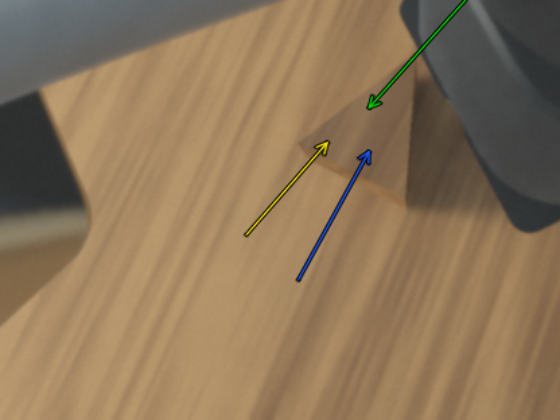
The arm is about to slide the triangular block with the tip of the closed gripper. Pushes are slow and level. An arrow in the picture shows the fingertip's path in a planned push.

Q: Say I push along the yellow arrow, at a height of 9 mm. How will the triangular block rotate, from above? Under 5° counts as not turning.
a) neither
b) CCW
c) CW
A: c
